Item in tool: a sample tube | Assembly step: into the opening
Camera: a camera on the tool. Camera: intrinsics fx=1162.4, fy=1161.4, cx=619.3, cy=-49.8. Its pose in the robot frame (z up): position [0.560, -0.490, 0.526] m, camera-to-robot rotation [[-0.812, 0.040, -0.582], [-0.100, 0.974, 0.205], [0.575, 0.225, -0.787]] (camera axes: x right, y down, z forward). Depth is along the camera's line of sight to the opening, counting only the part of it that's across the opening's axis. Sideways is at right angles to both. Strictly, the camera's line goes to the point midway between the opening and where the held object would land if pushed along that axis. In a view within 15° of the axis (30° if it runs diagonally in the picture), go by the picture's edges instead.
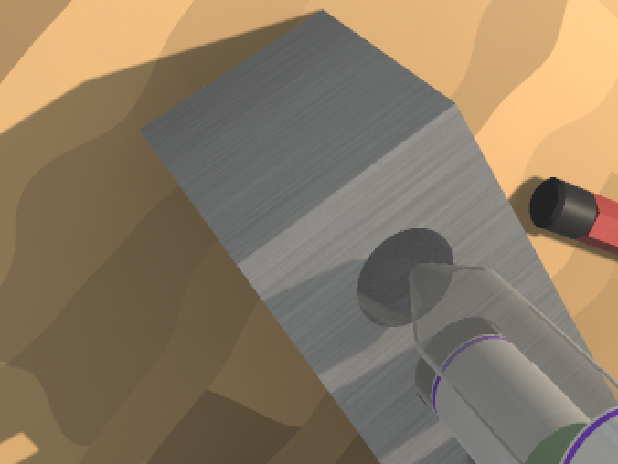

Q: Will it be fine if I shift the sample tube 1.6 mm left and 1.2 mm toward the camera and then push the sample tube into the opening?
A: Yes. It's already straight, so go ahead.

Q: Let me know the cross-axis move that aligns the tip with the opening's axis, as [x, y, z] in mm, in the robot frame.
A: [2.0, 0.1, 0.0]

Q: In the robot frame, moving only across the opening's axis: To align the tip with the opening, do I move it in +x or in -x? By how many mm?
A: +x, 2.0 mm

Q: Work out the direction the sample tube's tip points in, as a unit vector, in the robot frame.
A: [0.00, 0.00, -1.00]

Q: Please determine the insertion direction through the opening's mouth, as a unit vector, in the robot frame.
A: [0.00, 0.00, -1.00]

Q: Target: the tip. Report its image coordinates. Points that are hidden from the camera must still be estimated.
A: (420, 274)

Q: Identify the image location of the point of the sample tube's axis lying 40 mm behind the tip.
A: (577, 431)

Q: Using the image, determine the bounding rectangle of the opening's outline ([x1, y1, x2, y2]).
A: [356, 228, 453, 326]

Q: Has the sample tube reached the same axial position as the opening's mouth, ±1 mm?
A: Yes

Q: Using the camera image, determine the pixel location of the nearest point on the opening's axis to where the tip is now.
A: (407, 278)

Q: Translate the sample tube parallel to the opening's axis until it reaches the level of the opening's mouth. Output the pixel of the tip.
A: (420, 274)

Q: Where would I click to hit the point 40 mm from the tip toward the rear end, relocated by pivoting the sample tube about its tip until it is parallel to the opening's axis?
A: (577, 432)
